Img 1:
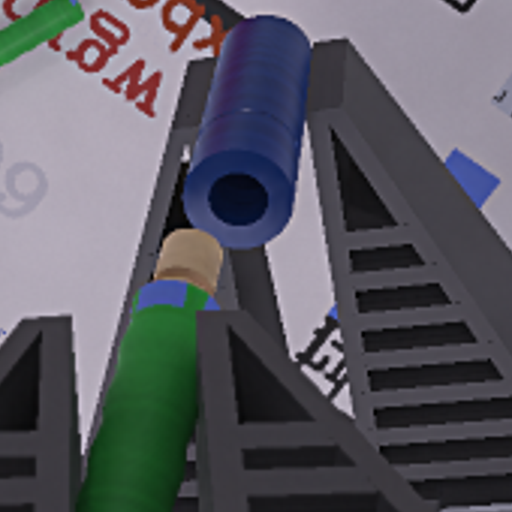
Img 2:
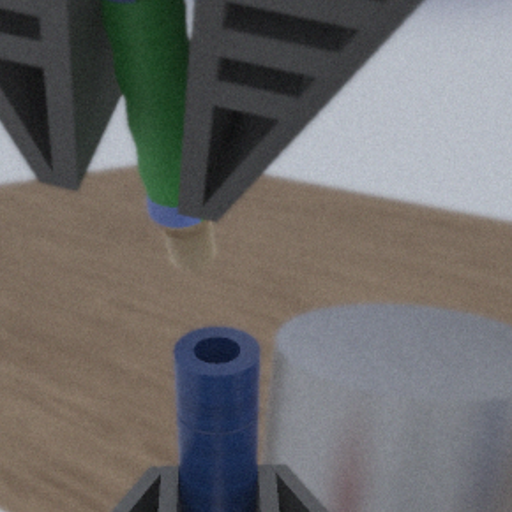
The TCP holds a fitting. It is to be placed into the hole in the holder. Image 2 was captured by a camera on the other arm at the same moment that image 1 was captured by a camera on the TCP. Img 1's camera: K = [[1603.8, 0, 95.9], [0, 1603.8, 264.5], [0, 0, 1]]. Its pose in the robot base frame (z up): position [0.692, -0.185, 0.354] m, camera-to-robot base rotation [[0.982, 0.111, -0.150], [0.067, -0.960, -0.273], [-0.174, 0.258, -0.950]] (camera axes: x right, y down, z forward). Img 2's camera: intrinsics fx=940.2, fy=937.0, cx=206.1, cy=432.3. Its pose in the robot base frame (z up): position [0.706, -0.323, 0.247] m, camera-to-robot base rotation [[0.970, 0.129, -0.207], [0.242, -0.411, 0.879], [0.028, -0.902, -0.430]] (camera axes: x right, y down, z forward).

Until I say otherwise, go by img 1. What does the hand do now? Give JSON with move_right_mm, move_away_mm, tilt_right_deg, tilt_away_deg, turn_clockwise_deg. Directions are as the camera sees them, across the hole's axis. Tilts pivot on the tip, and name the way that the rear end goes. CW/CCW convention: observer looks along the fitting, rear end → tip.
{"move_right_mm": 3.0, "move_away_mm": 0.6, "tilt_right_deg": 1, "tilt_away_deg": -16, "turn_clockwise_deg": 0}
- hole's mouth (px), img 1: (238, 199)
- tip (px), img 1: (193, 249)
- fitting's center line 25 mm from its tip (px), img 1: (133, 475)
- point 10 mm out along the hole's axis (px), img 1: (227, 251)
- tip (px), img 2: (193, 255)
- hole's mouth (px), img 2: (216, 350)
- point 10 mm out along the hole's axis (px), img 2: (216, 277)
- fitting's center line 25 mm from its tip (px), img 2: (153, 56)
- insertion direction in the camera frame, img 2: [0.02, 0.77, 0.64]
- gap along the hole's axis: 12.0 mm
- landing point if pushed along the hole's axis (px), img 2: (195, 342)
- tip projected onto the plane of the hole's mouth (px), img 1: (208, 187)
